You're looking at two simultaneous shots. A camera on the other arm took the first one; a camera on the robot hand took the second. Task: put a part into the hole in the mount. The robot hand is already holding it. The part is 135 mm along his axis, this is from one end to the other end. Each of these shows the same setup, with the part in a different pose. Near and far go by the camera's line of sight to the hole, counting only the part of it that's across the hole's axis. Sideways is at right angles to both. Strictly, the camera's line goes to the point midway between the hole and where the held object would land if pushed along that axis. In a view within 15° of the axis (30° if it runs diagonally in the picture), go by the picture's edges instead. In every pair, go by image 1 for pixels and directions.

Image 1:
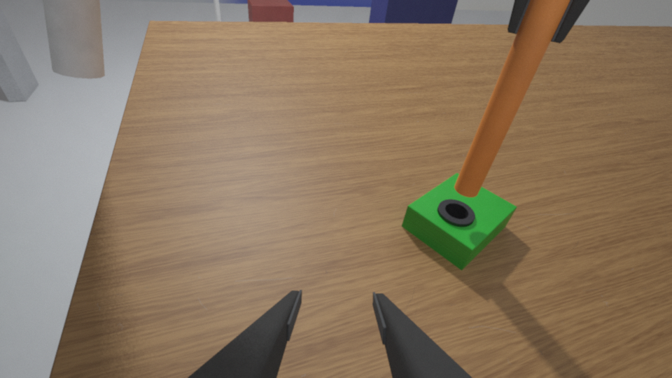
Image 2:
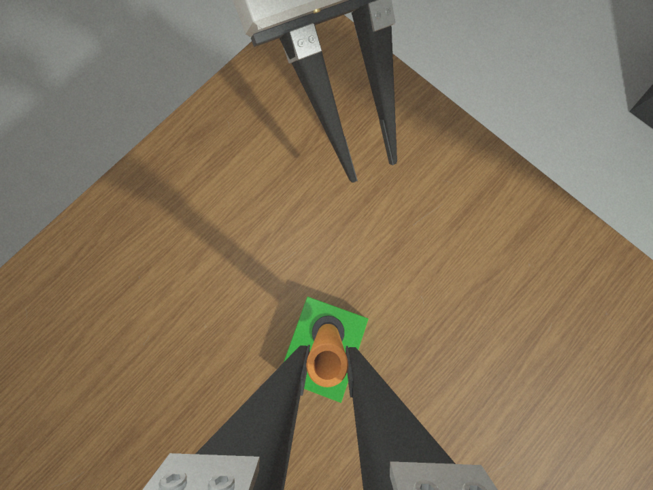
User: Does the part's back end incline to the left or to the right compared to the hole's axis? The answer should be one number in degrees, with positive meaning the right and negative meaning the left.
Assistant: 0

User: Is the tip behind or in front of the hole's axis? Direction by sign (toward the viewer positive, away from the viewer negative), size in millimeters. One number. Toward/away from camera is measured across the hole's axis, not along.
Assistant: 0.0
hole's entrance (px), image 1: (456, 210)

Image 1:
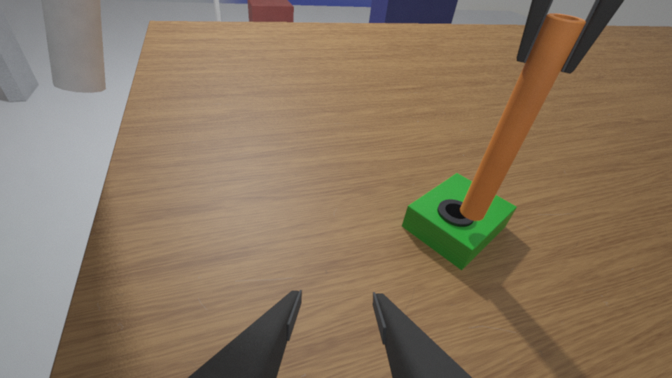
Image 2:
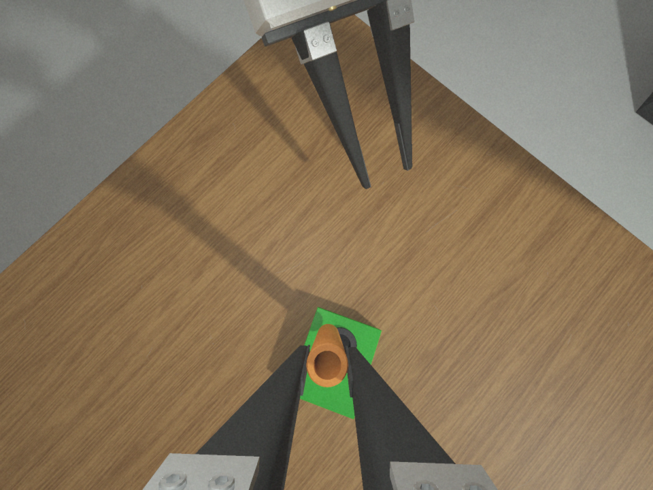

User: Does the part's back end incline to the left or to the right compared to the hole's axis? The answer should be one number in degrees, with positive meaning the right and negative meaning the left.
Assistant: 0

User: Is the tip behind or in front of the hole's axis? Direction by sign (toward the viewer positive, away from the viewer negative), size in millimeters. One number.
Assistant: 9.0
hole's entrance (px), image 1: (456, 210)

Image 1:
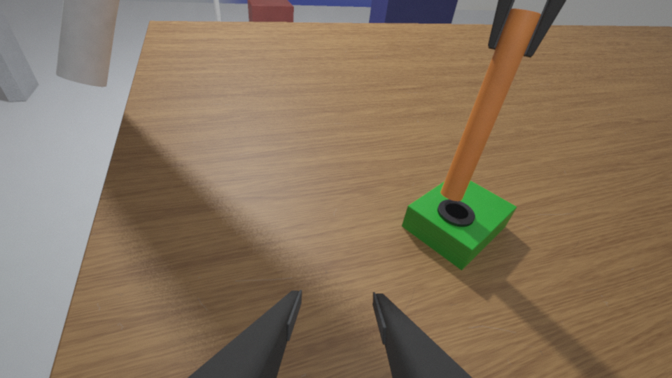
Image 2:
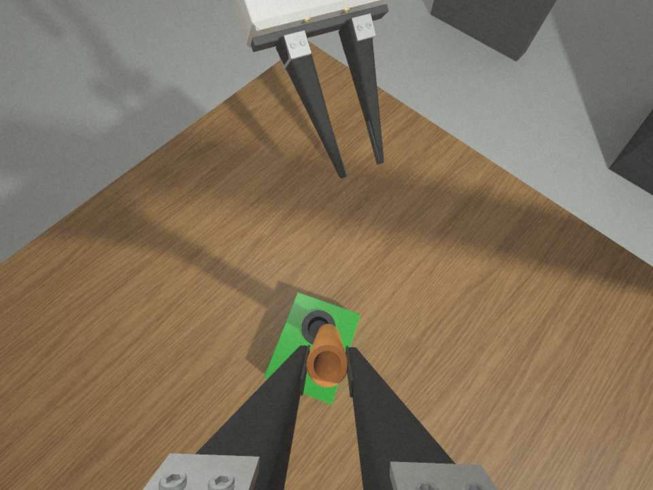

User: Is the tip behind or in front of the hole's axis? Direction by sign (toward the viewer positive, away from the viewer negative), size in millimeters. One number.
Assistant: -6.9
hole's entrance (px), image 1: (456, 210)
